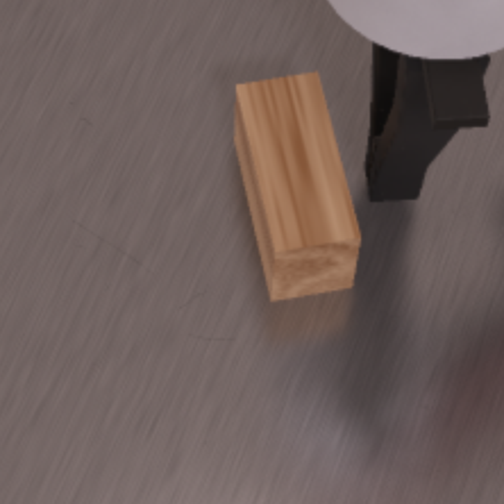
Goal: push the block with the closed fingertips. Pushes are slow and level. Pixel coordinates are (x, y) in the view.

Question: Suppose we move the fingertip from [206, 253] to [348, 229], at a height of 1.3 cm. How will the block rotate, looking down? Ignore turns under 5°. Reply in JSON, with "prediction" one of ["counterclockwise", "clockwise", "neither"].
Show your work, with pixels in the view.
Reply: In the view, it goes mostly right.
The center of mass is at [294, 186]. Projected to the push's height, it's at [293, 195].
The push's line passes below the center of mass.
Pushing right, below the center of mass, turns it counterclockwise.
Answer: {"prediction": "counterclockwise"}
